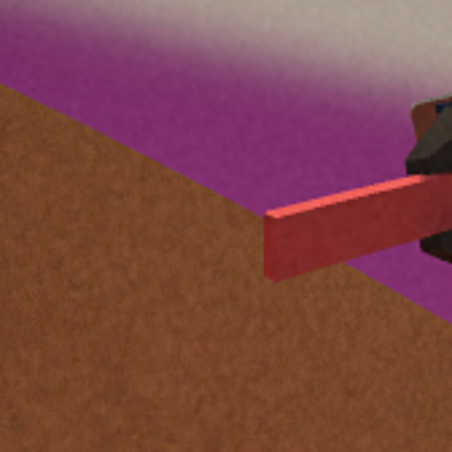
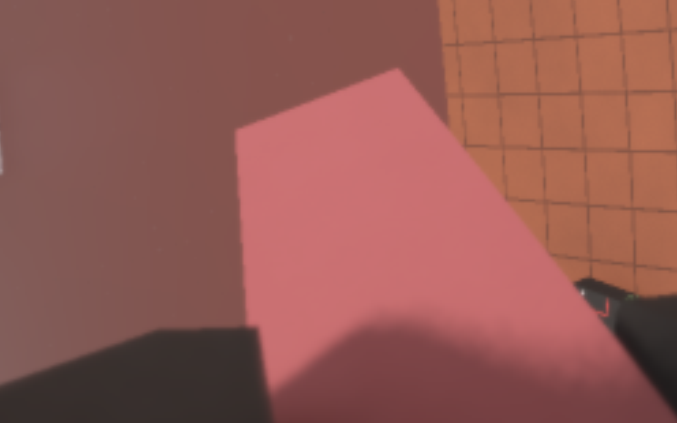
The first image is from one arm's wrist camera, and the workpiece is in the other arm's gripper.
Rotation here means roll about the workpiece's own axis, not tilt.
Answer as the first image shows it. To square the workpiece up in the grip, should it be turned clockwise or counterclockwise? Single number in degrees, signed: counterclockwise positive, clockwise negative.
19

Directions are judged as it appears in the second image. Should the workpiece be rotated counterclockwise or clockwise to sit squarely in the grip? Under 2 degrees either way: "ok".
Clockwise

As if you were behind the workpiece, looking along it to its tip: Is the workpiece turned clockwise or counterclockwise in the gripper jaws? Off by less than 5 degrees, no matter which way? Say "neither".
Counterclockwise
